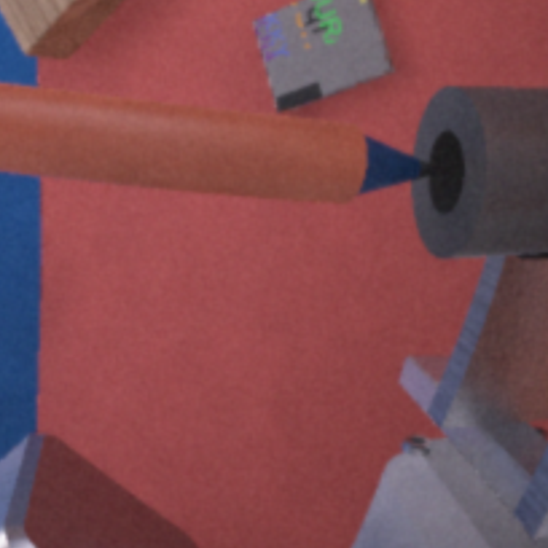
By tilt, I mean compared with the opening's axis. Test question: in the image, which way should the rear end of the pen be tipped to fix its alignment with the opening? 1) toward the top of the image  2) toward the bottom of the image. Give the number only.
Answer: 2
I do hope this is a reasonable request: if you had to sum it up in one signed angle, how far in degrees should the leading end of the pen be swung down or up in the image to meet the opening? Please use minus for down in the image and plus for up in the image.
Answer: +3°
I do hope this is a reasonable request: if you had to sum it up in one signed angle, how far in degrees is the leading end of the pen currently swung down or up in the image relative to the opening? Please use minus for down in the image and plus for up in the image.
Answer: -3°
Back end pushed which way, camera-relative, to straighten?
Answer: Away from the camera.
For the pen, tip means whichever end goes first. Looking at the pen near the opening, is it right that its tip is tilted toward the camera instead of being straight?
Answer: No
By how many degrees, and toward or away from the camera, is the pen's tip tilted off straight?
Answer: 10 degrees, away from the camera.
